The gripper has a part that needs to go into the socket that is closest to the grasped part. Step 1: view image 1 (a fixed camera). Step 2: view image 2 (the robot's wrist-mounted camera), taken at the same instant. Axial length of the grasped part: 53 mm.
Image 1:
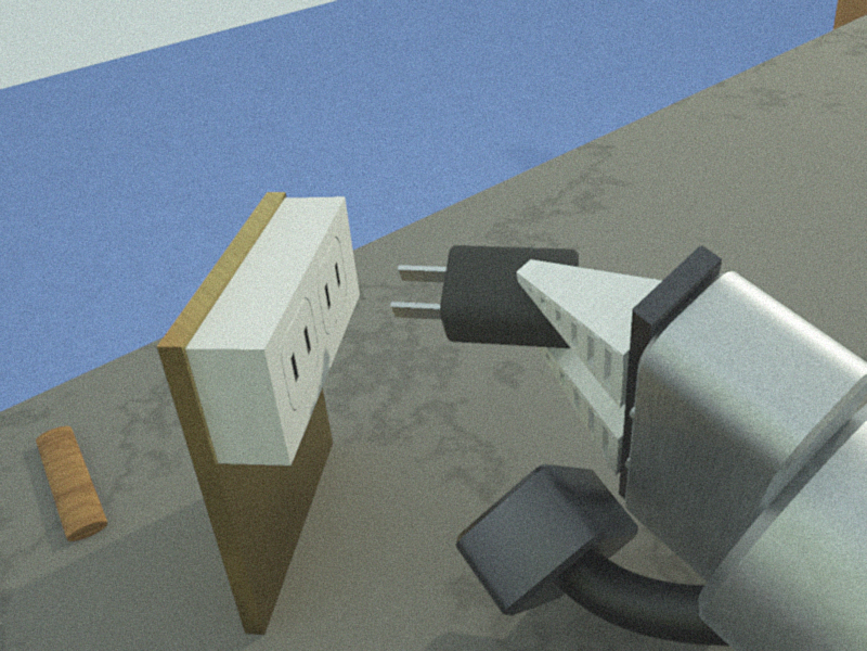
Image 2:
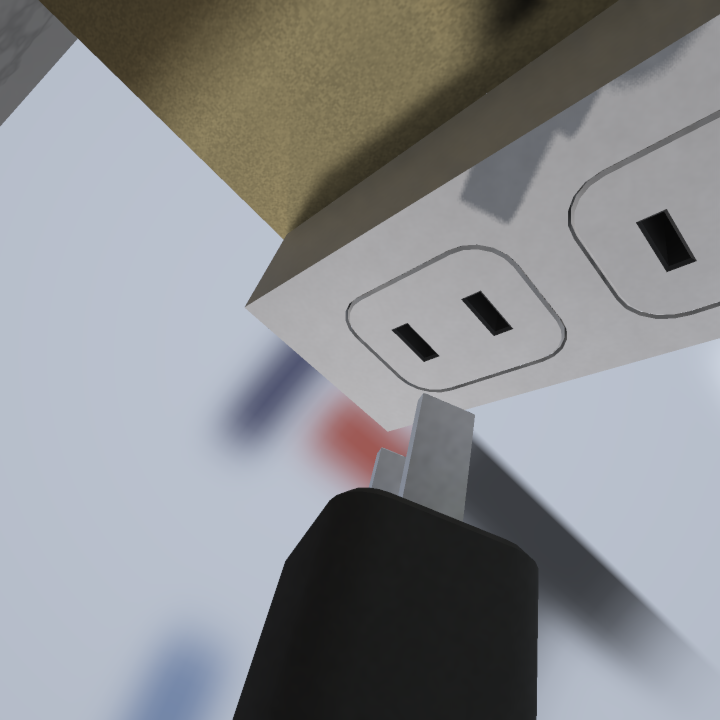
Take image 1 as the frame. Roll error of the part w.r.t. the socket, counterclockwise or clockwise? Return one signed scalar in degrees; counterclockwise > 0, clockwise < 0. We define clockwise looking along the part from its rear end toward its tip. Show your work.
Across its tip, its midline runs from (391, 311) to (400, 270)
Matched to the socket, that would run from (390, 303) to (401, 279)
So it's rolled about 28° counterclockwise
Answer: 28
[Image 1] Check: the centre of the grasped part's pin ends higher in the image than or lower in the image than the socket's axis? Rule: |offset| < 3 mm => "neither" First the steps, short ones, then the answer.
Tip at (395, 291), socket at (332, 285)
Gap along the axis ≈ 19.3 mm
Pushed straight in, it lands at (332, 291)
Its miss has a component of 5.8 px down in the image
Scale that way ≈ 3.36 px/mm
Offset = 5.8 / 3.36 = 1.7 mm
Answer: neither
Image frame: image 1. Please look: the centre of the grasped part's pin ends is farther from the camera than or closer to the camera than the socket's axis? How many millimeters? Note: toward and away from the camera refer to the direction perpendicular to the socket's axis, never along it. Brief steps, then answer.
Image 1: tip at (395, 291), socket at (332, 285)
Image 2: tip at (423, 432), socket at (449, 329)
Let g be the gap along the axis, d the offset away from image 1's camera, and s the offset downward in image 1
s ≈ 1.7 mm
In image 1 it looks 18.5 mm out along the axis: 0.96 g + 0.27 d = 18.5
In image 2 it looks -0.3 mm across the axis (right is positive): -0.97 d - 0.26 s = -0.3
Solving: g = 19.3 mm, d = -0.1 mm
Answer: closer, 0.1 mm
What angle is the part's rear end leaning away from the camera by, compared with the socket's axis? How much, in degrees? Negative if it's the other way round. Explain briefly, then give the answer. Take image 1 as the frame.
If it were straight, the part would be seen about 78° from end-on
It's seen about 75° from end-on
Its rear end leans 78 - 75 = 3° closer to the camera, so its tip points farther from the camera
Answer: -3
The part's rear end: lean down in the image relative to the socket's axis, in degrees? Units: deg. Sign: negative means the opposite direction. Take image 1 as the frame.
3
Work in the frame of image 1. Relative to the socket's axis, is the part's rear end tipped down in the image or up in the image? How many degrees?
down, 3°
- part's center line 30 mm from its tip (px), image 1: (496, 295)
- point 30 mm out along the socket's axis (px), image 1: (431, 285)
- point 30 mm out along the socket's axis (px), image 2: (404, 521)
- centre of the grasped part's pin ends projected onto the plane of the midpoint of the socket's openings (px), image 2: (449, 320)
